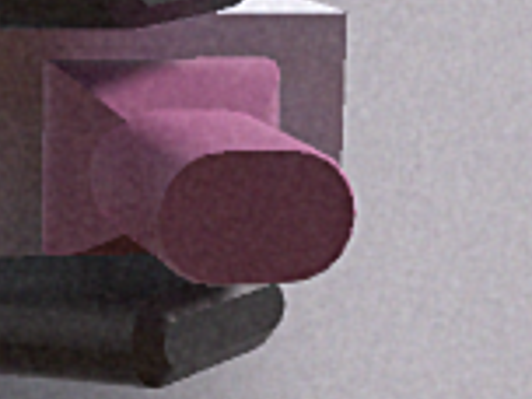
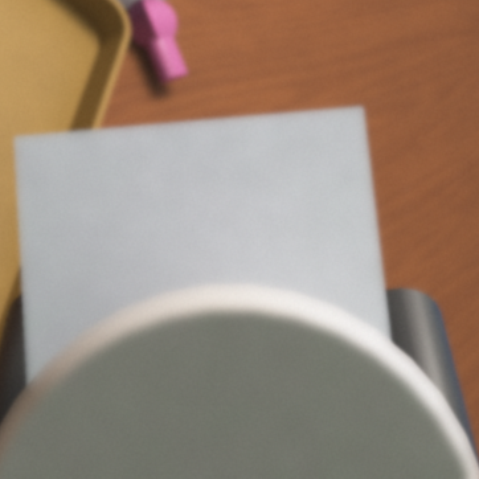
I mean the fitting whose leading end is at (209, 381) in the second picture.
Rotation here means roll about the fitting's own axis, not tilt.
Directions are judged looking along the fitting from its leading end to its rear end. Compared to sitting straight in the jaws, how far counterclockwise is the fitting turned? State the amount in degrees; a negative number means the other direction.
-6
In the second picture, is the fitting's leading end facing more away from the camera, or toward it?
Away
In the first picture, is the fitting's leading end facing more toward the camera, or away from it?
Toward
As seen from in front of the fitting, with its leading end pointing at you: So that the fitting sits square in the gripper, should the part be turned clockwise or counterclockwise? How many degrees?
6° counterclockwise
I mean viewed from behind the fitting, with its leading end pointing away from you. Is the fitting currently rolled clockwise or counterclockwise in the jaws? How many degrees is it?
6° counterclockwise
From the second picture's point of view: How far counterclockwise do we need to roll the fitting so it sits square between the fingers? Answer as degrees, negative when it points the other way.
-6
